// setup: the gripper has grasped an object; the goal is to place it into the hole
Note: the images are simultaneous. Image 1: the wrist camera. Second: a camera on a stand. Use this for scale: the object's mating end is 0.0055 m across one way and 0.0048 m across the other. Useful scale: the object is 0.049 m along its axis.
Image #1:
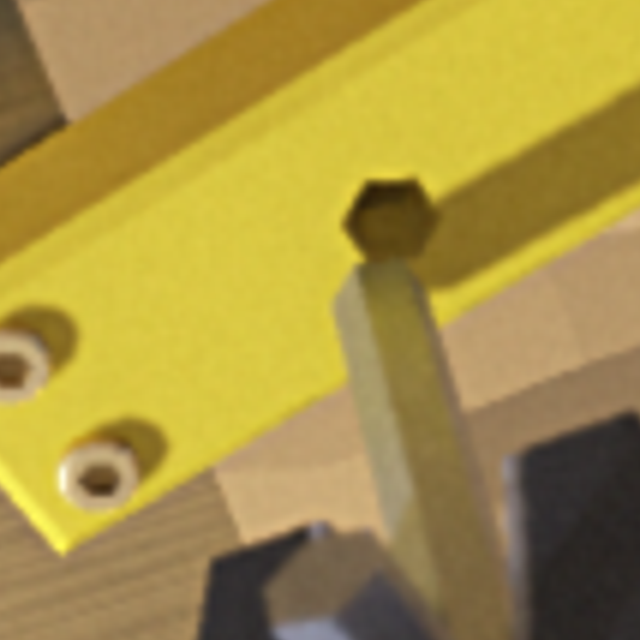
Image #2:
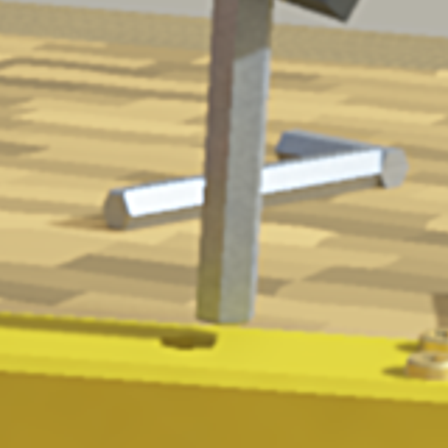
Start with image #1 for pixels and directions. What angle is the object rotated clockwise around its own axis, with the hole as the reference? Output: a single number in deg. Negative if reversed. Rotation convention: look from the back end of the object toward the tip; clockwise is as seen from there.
0

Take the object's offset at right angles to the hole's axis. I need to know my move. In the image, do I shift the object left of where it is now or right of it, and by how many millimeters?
Right of it, 1.9 mm

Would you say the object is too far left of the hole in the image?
Yes

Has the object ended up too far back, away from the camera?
Yes

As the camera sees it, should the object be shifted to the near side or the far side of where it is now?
the near side

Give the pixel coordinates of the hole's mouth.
(391,220)

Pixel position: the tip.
(379,297)

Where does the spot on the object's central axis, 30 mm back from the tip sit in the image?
(463,612)

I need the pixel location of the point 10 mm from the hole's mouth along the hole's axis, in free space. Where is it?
(420,307)

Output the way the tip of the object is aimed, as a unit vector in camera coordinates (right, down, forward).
[-0.17, -0.60, 0.78]

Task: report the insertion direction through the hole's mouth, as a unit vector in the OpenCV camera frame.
[-0.19, -0.59, 0.78]

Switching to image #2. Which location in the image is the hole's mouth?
(187,342)

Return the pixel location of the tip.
(224,319)

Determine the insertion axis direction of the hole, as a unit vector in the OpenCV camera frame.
[0.00, 0.95, 0.33]

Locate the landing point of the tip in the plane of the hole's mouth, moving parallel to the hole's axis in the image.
(224,337)

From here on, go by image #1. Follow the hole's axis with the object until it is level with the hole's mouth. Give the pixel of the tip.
(375,283)
